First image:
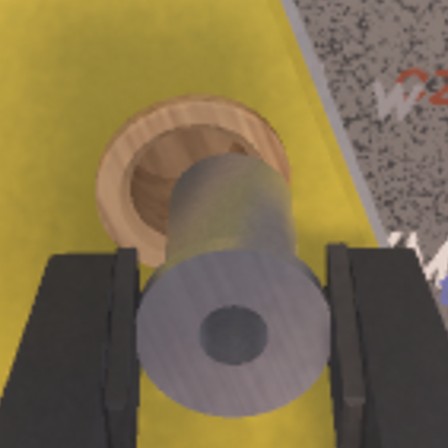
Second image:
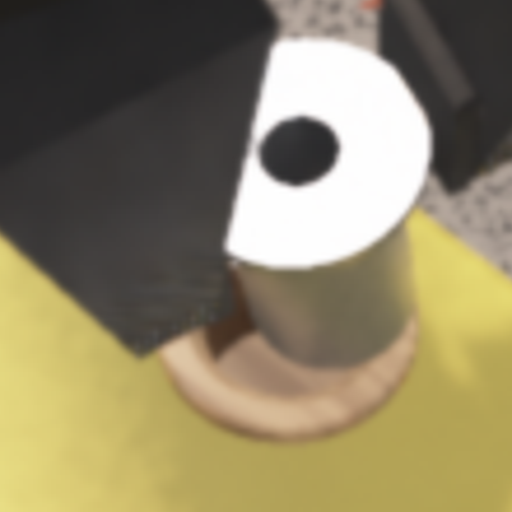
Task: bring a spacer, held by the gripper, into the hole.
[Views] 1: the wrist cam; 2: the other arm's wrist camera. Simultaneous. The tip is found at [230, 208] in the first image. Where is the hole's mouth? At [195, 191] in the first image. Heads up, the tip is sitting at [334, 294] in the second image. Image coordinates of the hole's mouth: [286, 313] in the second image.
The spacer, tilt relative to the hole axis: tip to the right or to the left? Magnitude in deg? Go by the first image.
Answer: Right, 8 degrees

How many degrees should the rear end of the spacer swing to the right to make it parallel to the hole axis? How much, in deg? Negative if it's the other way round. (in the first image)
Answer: +8

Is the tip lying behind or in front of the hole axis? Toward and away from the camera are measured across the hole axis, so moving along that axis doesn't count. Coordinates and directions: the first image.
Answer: Behind

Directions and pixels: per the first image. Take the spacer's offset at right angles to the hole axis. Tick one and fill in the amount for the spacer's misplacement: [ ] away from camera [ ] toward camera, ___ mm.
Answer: Away from camera, 1.9 mm

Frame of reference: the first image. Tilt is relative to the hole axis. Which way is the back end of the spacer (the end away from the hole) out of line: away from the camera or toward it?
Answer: Toward it

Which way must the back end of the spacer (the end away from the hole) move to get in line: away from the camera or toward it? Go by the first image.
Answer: Away from the camera

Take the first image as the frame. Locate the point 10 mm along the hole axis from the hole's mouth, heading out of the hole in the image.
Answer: [207, 243]

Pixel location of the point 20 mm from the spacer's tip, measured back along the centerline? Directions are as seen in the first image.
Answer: [233, 322]

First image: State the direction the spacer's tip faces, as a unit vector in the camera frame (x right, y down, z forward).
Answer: [0.00, -0.34, 0.94]

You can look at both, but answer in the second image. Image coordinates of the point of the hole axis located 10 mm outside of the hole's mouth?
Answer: [287, 248]

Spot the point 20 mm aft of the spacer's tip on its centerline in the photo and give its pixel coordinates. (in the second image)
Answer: [302, 164]

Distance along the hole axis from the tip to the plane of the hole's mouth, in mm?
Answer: 2.1 mm

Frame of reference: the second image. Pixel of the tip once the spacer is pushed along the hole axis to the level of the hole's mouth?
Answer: [333, 308]

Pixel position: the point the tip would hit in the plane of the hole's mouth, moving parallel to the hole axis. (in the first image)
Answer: [228, 198]

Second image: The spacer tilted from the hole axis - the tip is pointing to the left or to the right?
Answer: Right

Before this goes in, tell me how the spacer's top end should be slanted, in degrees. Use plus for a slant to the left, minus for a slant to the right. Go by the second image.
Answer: -8°
